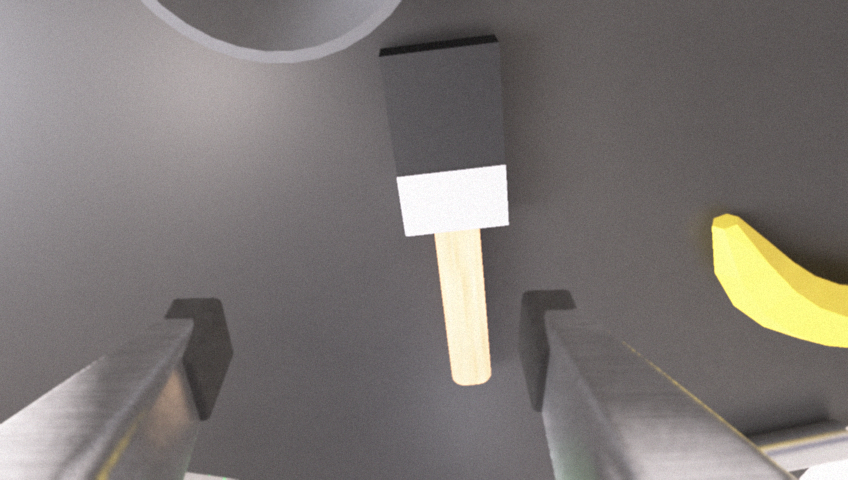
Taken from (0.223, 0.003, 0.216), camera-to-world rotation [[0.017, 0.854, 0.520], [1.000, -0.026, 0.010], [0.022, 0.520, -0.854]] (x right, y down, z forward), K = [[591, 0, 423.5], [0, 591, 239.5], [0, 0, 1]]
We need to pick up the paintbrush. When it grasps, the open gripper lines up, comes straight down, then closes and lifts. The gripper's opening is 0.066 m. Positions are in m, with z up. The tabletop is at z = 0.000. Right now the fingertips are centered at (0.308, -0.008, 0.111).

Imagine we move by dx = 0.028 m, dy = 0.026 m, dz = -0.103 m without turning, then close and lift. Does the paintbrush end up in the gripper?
Yes

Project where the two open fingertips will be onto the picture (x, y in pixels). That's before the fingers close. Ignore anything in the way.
(373, 213) and (537, 210)

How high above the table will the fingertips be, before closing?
0.008 m

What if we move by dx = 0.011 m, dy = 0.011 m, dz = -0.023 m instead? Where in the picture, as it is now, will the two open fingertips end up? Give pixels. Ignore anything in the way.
(297, 301) and (541, 296)

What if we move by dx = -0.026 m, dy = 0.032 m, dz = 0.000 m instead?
(362, 221) and (684, 214)

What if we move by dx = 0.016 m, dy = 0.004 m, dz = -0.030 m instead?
(280, 301) and (511, 296)
